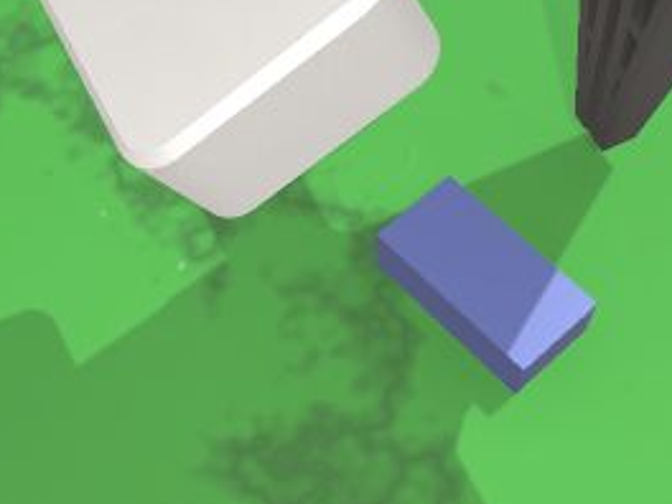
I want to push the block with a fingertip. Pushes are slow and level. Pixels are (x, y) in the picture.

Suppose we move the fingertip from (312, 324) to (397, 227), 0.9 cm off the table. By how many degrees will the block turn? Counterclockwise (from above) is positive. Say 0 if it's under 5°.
-21
